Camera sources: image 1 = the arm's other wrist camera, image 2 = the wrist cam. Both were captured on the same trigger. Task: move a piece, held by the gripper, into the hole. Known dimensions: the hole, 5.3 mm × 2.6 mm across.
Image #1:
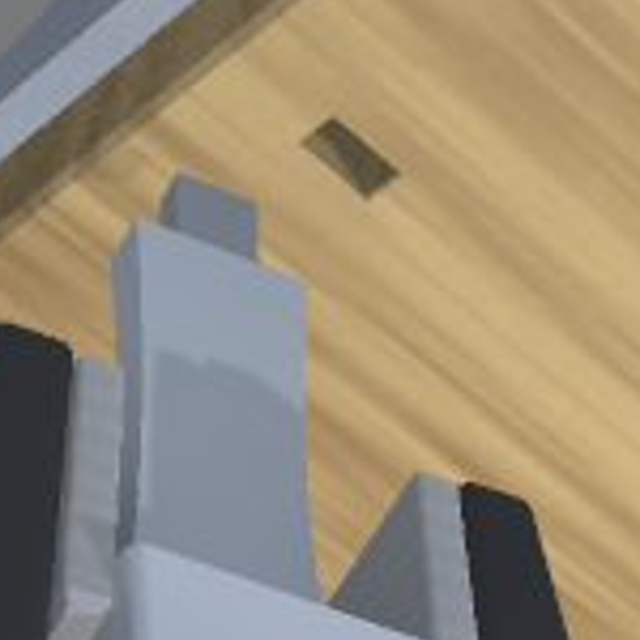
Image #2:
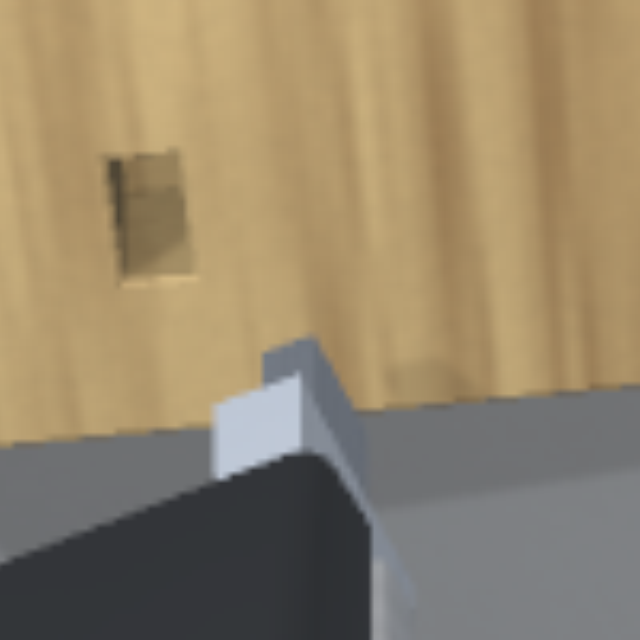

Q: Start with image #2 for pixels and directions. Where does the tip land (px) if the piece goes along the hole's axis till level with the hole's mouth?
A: (311, 327)
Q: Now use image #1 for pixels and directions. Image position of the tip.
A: (208, 199)
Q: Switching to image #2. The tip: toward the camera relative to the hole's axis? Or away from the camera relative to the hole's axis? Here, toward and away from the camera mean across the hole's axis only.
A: Away
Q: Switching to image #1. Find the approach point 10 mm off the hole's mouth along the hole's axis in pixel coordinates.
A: (353, 278)
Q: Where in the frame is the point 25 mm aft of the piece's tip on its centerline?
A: (212, 544)
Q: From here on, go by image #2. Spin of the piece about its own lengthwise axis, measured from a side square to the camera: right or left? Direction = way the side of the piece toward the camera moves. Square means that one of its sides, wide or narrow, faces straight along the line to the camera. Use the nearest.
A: Left
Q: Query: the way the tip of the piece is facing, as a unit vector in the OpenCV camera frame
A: [0.00, -0.49, 0.87]
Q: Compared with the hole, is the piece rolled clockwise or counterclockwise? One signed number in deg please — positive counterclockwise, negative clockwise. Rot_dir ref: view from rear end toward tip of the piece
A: 18
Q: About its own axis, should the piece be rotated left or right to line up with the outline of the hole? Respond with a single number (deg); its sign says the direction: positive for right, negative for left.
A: 18
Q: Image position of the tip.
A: (314, 389)
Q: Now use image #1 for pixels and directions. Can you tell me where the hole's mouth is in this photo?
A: (348, 159)
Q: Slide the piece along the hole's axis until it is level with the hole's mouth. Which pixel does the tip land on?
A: (210, 156)
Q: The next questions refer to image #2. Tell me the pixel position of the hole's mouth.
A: (151, 220)
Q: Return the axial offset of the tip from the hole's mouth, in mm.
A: 4 mm
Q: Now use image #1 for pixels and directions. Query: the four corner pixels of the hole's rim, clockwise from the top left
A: (298, 144), (332, 118), (398, 174), (364, 199)
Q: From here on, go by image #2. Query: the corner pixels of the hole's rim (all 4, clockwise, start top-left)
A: (107, 162), (178, 156), (194, 276), (124, 283)
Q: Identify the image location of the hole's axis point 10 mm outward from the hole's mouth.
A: (149, 387)
